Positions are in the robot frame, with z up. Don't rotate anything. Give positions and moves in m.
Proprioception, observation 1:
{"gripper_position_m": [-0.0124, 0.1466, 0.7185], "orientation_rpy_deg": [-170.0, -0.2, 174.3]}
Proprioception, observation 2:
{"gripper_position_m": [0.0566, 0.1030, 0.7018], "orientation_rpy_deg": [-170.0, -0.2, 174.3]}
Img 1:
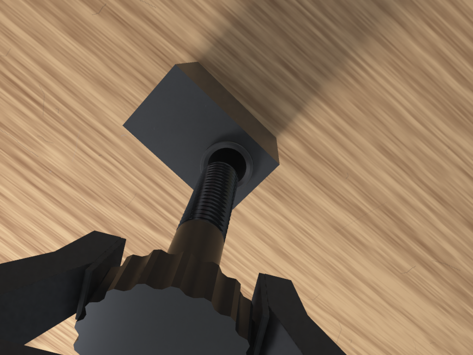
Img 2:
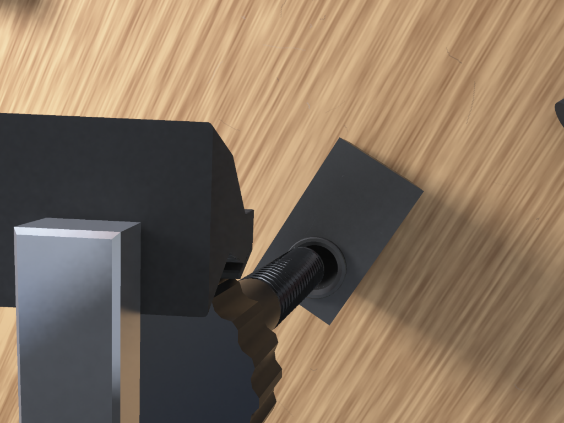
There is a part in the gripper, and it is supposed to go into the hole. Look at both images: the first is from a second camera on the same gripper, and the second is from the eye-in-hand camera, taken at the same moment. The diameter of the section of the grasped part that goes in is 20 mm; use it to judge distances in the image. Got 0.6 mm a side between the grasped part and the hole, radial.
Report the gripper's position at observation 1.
[-0.0124, 0.1466, 0.7185]
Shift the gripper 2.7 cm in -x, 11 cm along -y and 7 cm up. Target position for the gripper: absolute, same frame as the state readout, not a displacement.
[0.0296, -0.0070, 0.7718]
